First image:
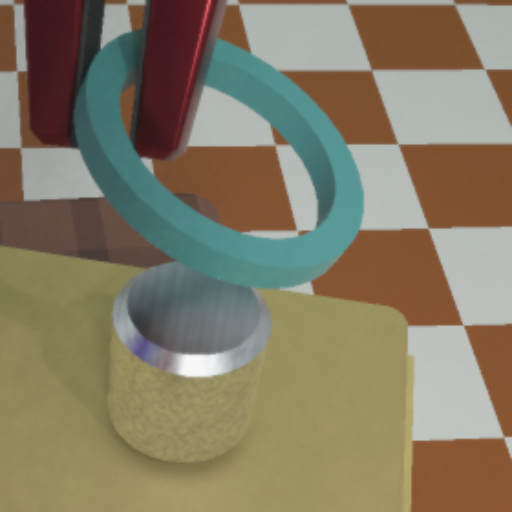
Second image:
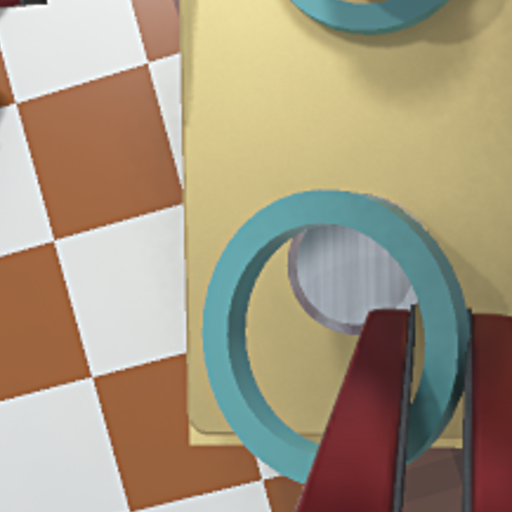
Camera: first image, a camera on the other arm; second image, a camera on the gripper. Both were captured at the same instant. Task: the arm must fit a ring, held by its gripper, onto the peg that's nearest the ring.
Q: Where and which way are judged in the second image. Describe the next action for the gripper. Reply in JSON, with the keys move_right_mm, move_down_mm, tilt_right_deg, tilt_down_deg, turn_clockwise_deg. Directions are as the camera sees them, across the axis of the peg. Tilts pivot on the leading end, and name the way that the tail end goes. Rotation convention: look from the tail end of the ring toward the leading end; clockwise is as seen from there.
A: {"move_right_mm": -0.1, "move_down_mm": -10.0, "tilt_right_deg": 21, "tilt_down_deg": 1, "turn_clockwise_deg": 0}
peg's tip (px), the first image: (193, 306)
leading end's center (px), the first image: (216, 167)
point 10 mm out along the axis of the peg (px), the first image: (201, 253)
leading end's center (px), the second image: (337, 336)
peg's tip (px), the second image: (355, 264)
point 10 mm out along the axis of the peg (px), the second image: (344, 266)
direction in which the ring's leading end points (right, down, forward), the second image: [0.45, -0.03, 0.89]
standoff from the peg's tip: 17 mm
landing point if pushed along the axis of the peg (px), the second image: (355, 325)
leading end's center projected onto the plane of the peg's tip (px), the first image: (202, 260)
